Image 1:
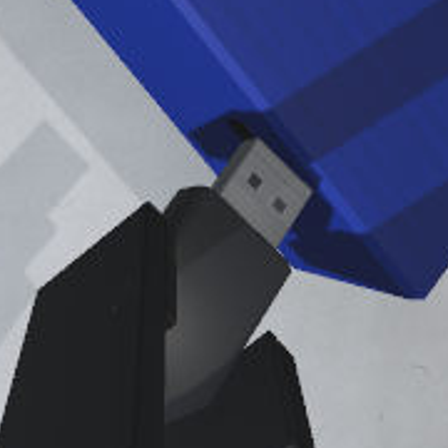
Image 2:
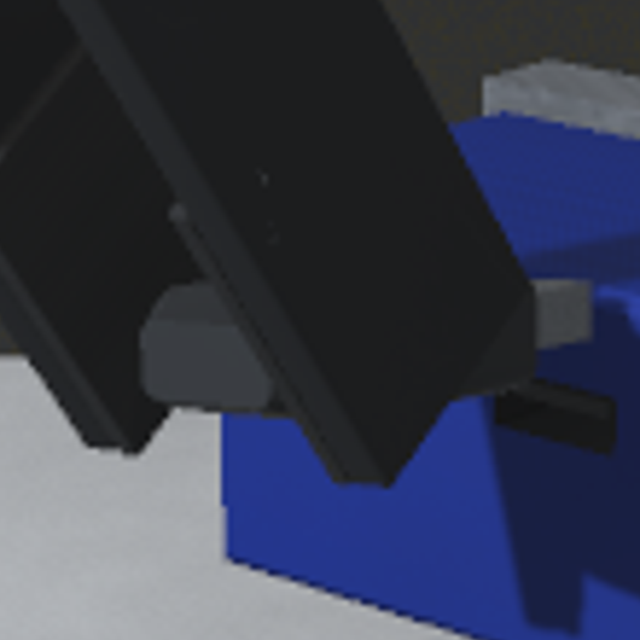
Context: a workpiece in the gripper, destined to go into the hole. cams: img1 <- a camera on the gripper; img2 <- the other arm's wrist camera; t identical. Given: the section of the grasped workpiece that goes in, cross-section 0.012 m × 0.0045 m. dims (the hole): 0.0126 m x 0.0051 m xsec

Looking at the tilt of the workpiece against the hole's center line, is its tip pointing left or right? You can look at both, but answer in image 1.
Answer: left

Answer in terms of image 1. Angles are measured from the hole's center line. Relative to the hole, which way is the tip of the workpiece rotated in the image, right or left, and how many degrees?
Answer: Left, 6 degrees

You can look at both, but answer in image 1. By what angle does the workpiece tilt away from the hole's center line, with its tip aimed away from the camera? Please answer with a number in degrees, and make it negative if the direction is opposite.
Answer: +5

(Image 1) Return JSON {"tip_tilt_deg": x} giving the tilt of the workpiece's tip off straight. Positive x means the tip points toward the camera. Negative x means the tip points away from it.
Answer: {"tip_tilt_deg": -5}

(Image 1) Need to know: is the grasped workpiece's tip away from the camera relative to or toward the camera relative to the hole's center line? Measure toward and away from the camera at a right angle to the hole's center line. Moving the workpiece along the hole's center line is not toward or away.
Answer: toward

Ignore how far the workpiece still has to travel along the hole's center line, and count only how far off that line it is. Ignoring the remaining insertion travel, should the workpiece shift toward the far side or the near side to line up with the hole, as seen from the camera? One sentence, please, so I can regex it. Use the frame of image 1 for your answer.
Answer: It should shift toward the far side.

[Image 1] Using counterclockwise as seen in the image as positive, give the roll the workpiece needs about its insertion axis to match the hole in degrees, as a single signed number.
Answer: -7

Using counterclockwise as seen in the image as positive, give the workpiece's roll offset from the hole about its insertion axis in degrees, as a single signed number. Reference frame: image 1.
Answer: 7
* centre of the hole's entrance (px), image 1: (256, 148)
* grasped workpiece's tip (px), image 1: (278, 165)
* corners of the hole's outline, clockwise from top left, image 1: (224, 119), (242, 120), (288, 178), (270, 175)
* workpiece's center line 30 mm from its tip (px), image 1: (167, 330)
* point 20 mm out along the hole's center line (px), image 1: (175, 241)
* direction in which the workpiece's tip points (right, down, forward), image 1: [0.57, -0.69, 0.45]
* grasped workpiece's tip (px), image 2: (530, 305)
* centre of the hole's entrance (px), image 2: (554, 411)
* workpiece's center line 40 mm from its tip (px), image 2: (208, 363)
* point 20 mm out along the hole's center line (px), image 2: (396, 473)
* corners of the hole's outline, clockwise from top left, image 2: (495, 366), (616, 397), (614, 458), (494, 425)
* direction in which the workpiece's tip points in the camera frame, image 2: [0.59, -0.25, 0.77]
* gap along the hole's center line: 3 mm
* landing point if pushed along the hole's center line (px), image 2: (555, 297)
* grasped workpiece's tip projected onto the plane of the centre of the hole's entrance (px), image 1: (290, 150)

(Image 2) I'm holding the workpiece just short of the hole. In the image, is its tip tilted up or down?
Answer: Down
